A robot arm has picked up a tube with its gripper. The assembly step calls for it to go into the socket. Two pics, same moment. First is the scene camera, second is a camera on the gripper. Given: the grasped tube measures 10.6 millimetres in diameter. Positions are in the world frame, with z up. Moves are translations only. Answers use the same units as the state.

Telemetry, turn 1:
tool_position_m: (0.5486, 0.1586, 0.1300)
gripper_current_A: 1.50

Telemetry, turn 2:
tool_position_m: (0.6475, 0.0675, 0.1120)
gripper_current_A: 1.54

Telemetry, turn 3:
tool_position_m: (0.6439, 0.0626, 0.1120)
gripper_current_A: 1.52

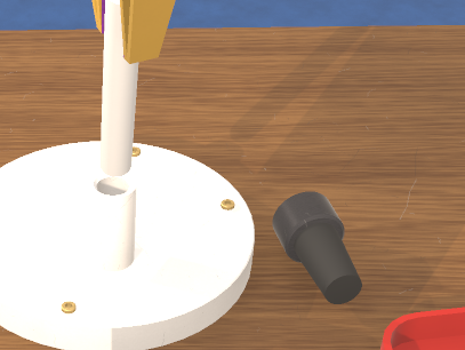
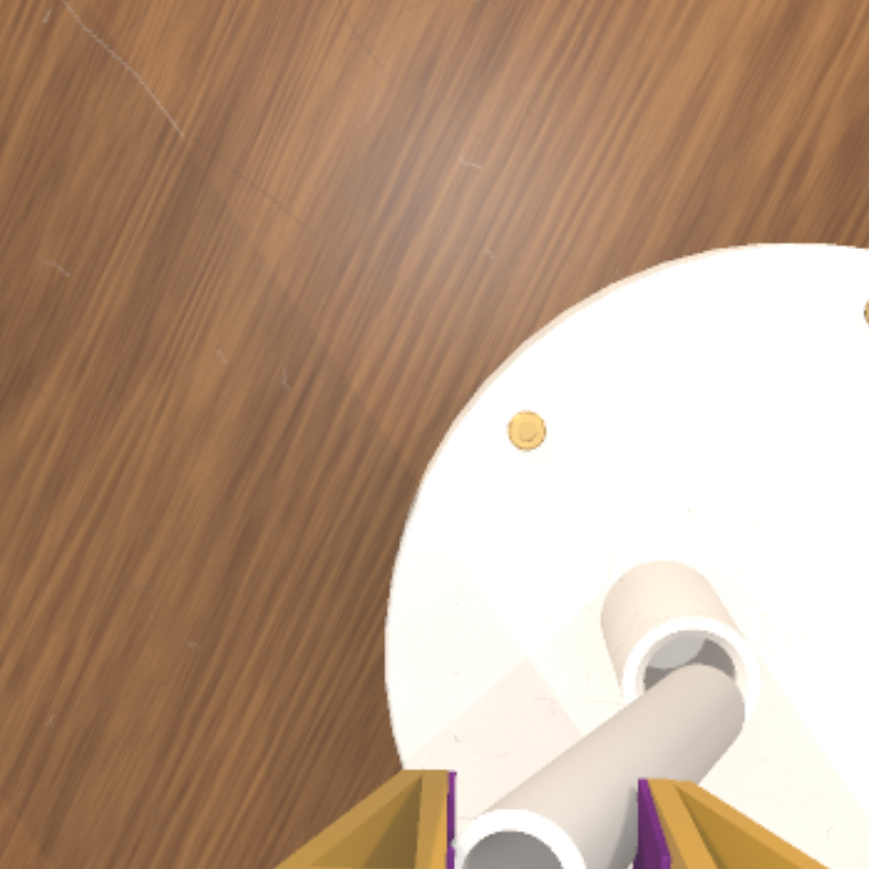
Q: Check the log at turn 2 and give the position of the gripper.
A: (0.6475, 0.0675, 0.1120)

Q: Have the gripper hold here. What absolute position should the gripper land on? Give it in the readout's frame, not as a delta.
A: (0.6439, 0.0626, 0.1120)

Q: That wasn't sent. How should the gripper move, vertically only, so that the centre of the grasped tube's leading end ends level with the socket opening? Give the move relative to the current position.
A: (0.0000, 0.0000, -0.0080)

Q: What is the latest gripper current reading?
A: 1.52 A
